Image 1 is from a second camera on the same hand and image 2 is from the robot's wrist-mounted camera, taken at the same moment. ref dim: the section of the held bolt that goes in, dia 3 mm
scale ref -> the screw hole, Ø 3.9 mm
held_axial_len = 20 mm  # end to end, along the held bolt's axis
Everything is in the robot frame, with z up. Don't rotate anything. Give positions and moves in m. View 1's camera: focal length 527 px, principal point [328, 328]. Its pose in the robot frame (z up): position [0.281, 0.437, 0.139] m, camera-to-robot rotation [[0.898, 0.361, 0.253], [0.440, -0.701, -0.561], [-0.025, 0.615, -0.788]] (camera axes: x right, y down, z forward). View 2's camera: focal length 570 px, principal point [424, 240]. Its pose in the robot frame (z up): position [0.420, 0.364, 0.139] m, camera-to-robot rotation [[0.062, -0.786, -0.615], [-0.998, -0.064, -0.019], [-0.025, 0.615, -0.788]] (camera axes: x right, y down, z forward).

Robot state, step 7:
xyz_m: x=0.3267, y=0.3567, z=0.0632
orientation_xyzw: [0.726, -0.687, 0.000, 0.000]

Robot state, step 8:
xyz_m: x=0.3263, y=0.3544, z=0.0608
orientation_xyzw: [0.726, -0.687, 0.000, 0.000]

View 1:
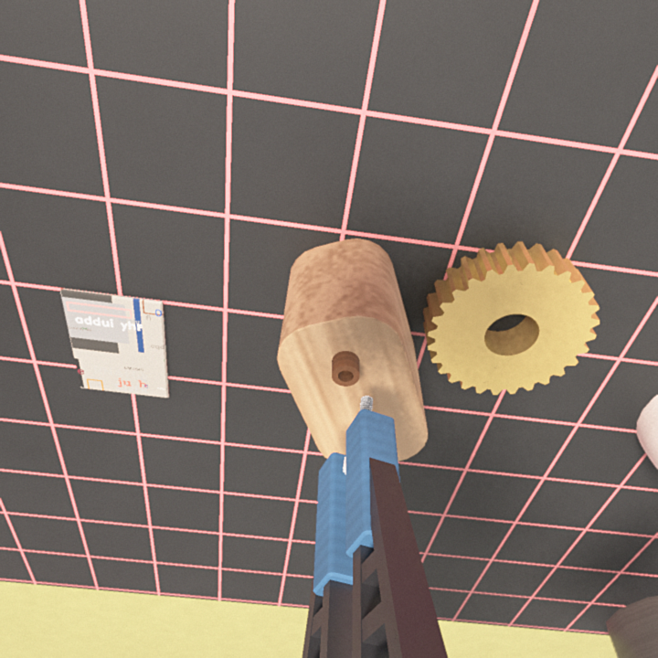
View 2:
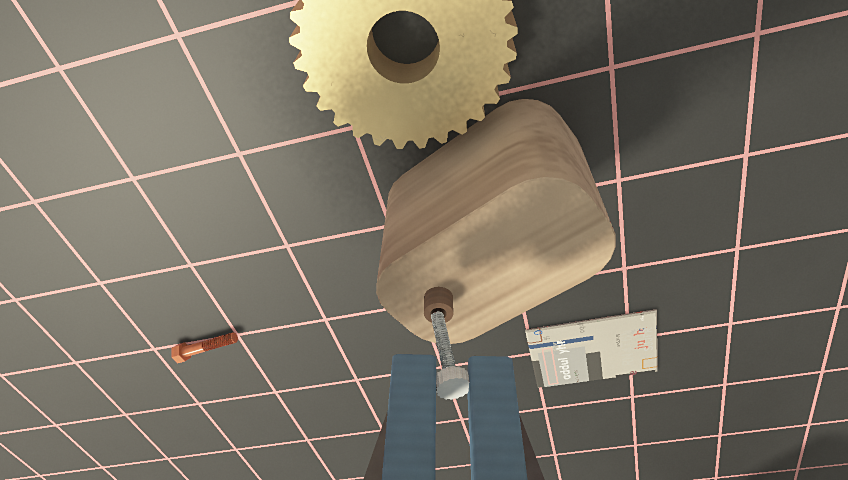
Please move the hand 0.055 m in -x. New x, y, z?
x=0.2713, y=0.3544, z=0.0608
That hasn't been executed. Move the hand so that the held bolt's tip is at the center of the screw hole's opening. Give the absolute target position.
x=0.3208, y=0.3537, z=0.0547
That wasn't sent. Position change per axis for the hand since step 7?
x=-0.0004, y=-0.0023, z=-0.0024
